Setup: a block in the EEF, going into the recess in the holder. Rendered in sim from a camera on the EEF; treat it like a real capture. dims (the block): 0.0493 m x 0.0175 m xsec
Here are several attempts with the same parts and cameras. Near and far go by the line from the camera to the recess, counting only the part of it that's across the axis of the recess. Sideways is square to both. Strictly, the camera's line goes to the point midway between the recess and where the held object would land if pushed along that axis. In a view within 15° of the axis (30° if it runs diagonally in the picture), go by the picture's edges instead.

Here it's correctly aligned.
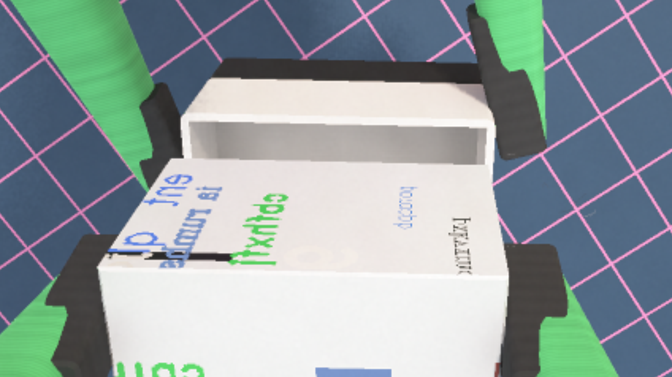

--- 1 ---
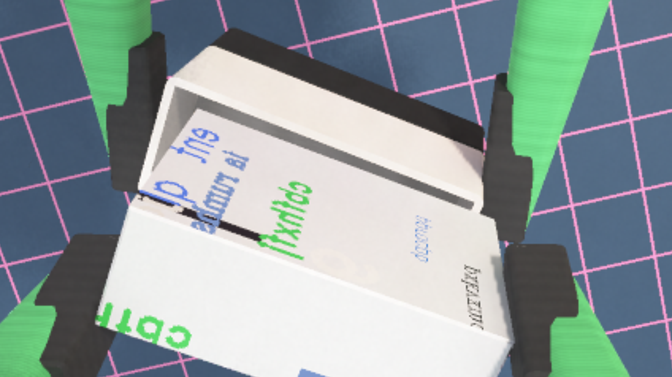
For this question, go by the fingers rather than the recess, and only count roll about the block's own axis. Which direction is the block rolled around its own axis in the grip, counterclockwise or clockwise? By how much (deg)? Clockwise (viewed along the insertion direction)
20.9° clockwise

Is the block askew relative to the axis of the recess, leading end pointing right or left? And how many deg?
4.2° left

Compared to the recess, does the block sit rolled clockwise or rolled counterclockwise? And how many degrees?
1.0° clockwise

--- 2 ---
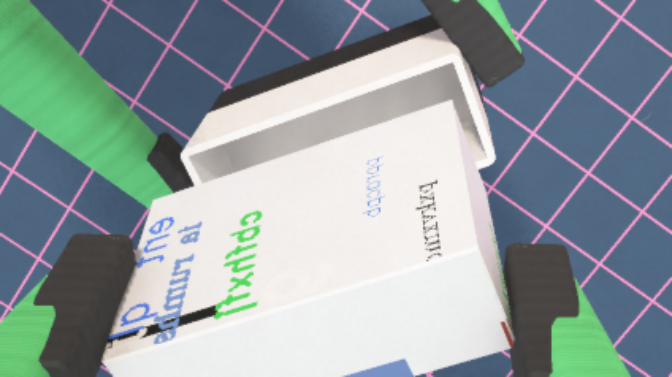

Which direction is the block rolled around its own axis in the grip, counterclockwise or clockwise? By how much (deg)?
20.7° counterclockwise

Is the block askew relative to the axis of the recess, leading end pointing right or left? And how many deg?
5.8° left

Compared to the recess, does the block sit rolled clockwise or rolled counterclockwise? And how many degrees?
0.5° clockwise

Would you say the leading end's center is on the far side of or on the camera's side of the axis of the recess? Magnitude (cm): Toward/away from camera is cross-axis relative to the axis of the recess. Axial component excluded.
0.21 cm to the camera's side

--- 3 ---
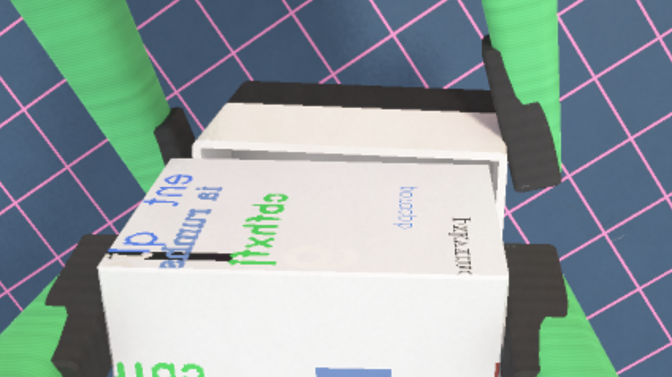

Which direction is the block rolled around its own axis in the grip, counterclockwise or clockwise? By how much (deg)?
0.0°

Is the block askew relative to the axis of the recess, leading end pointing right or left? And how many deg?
3.1° left

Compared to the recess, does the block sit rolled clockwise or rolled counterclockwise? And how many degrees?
0.0°

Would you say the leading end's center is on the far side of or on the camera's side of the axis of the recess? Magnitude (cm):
0.37 cm to the camera's side
